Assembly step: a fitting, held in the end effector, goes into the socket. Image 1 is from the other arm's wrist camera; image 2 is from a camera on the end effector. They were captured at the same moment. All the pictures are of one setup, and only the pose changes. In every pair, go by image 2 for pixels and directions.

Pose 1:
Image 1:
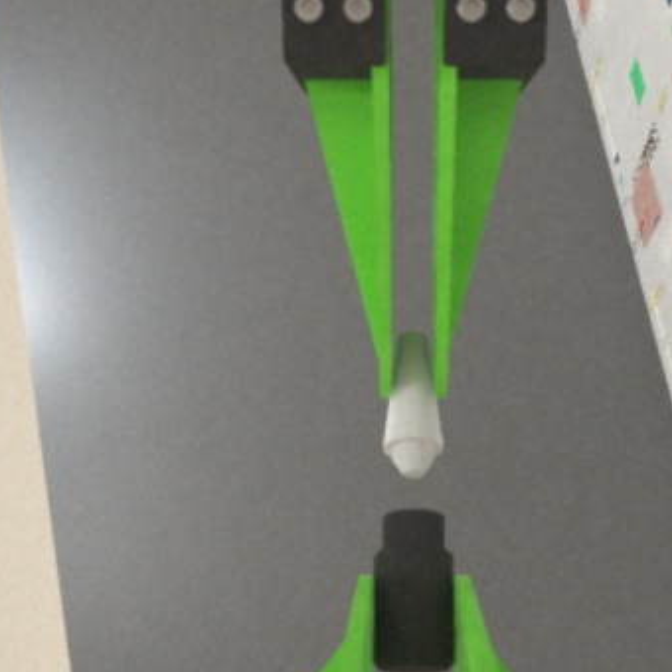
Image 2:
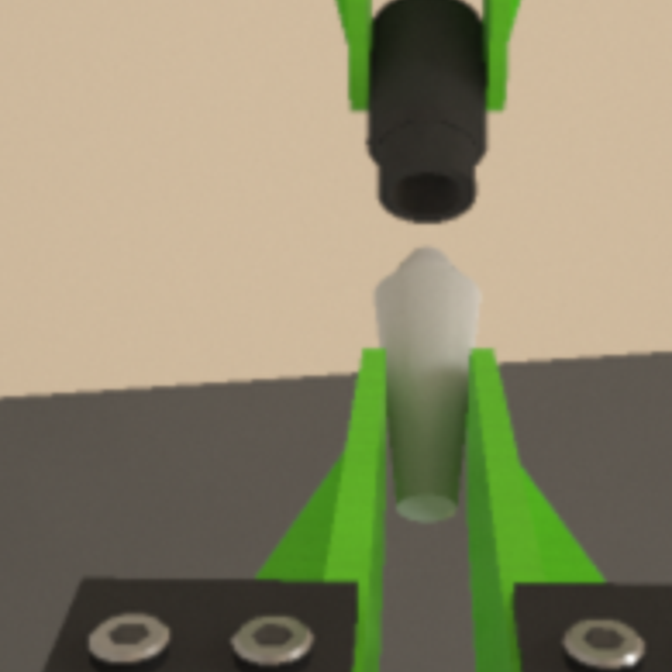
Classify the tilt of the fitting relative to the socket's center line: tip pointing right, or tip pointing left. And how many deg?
0°
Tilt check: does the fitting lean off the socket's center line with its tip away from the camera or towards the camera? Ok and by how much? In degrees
0°
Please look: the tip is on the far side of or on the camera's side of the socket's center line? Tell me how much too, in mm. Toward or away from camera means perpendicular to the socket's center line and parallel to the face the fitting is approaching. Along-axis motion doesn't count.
0.0 mm
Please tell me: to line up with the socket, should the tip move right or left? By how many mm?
0.0 mm

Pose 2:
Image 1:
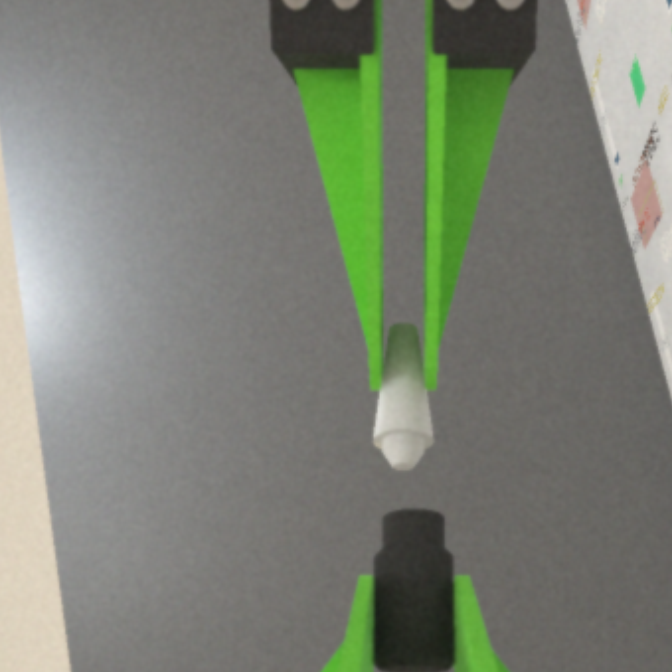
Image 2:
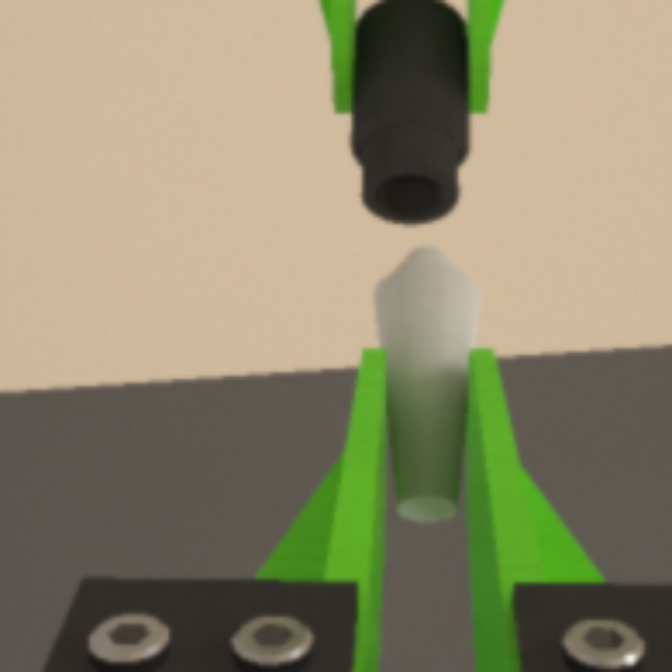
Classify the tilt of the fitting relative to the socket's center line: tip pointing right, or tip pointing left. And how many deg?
0°
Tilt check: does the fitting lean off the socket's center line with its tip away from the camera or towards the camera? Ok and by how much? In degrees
0°
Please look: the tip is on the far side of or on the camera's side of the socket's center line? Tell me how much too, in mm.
1.7 mm to the camera's side
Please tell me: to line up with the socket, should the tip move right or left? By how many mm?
1.9 mm left

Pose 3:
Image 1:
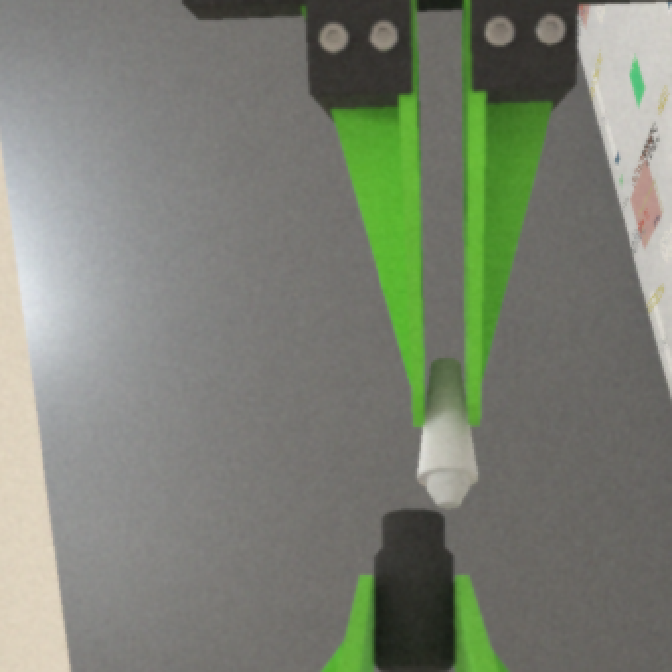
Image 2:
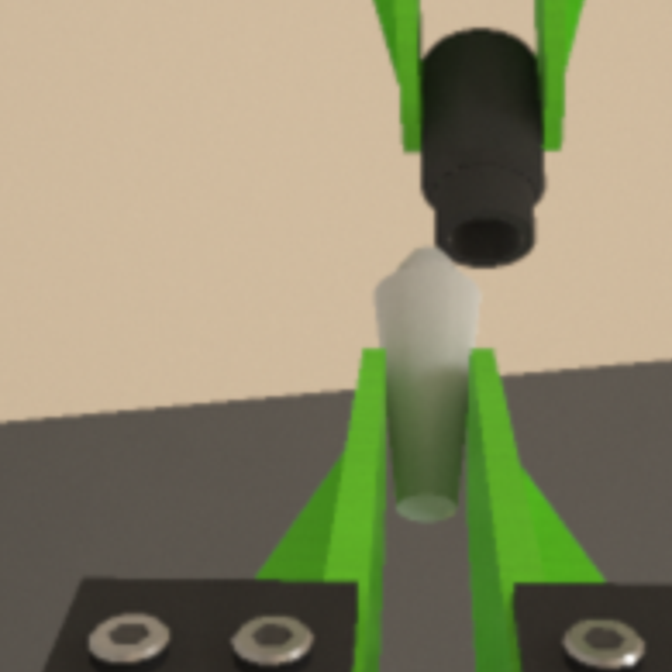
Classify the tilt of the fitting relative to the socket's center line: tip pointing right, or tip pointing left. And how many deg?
0°
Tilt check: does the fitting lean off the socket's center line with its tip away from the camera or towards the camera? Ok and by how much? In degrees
0°
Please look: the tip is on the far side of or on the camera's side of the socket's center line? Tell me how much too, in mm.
0.3 mm to the camera's side
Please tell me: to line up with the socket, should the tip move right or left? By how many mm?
6.5 mm right
